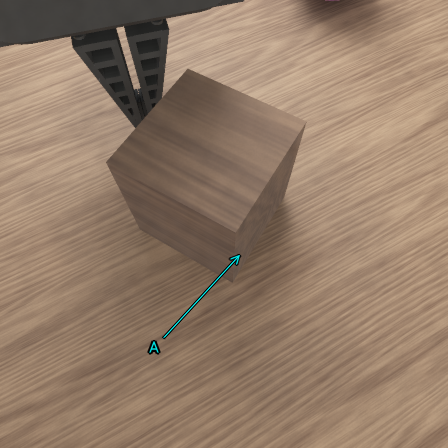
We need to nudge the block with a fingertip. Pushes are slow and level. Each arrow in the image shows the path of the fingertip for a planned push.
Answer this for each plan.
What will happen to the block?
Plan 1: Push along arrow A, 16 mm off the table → It slides, and turns counterclockwise by about 30° (seen from above).
